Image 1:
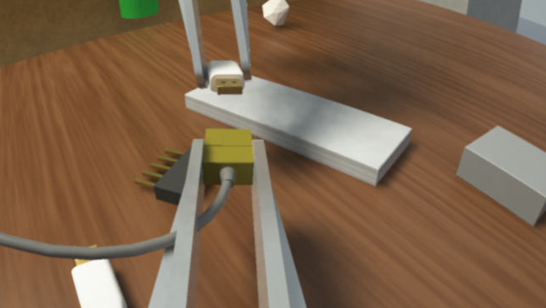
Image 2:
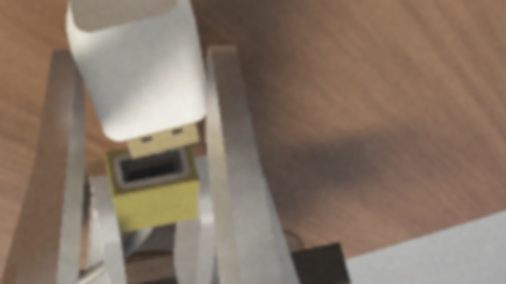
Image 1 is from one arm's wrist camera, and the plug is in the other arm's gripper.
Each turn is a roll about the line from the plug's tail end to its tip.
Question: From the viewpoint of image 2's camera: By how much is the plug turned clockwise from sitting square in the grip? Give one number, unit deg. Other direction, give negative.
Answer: -11
